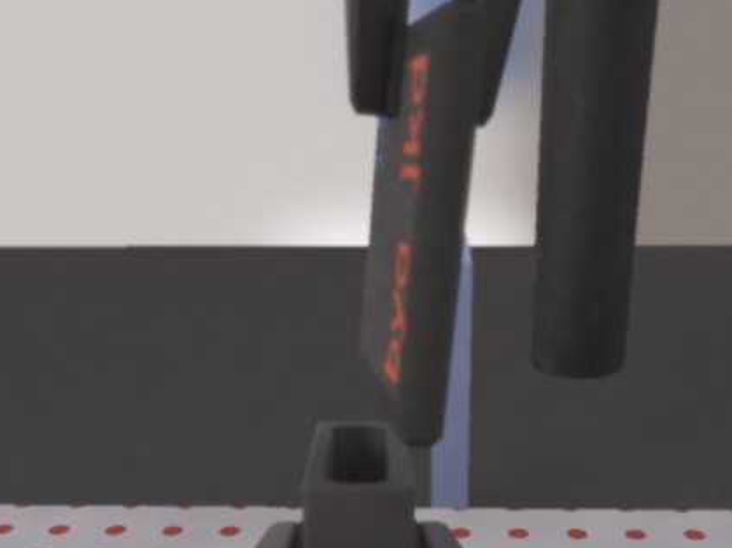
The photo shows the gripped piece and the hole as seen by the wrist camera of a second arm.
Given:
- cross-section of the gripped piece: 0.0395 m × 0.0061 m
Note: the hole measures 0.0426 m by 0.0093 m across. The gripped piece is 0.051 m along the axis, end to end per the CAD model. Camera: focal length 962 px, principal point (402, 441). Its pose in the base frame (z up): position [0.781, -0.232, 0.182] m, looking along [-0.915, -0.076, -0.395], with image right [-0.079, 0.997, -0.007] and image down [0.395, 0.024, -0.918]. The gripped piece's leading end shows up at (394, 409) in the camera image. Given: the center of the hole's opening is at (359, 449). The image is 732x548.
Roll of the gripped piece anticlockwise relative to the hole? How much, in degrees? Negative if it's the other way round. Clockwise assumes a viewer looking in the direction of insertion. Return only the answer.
+8

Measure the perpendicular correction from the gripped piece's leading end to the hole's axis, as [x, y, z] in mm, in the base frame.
[-7.2, -6.0, -1.5]

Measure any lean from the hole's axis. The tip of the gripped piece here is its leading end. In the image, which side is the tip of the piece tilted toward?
Left

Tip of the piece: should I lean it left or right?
Right.

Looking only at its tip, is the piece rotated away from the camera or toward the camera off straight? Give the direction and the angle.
Away from the camera, 5°

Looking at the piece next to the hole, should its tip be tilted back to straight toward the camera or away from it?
Its tip should be tilted back toward the camera.

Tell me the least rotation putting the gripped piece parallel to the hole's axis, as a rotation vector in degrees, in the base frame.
[5, -4, 1]

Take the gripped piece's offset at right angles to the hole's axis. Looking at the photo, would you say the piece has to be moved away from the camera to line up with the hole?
Yes

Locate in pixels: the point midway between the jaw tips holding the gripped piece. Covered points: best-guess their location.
(420, 121)

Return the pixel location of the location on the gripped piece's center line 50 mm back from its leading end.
(429, 33)

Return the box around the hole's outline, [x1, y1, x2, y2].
[323, 424, 394, 482]

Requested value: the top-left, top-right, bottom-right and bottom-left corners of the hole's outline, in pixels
(332, 424), (385, 424), (394, 482), (323, 482)

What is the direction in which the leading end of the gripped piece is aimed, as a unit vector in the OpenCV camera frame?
[-0.09, 0.96, 0.28]

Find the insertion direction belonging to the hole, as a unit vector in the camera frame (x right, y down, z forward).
[-0.01, 0.98, 0.20]

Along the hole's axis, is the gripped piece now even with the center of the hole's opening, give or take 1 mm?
no

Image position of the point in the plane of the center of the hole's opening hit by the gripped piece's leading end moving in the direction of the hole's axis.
(393, 461)

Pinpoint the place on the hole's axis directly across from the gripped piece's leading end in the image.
(359, 400)
